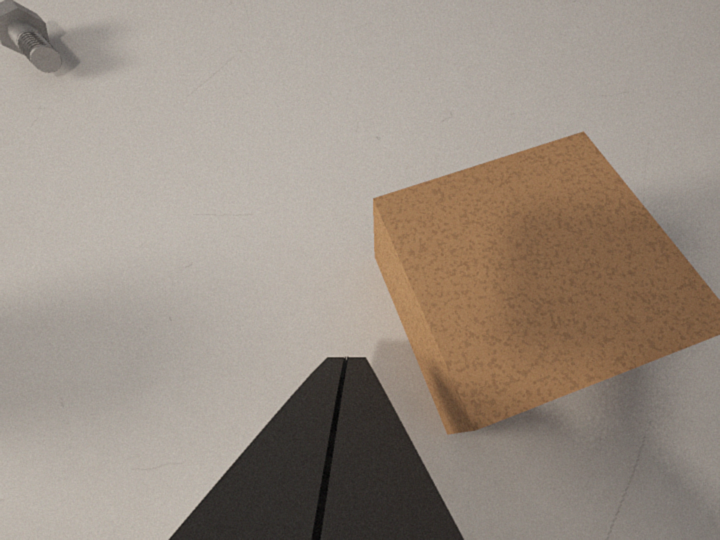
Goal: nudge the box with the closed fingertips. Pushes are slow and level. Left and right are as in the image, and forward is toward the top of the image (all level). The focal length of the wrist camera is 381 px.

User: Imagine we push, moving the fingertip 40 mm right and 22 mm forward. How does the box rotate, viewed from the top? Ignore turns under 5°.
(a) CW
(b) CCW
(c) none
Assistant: c

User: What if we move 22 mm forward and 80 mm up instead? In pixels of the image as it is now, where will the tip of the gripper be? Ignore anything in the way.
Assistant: (308, 134)
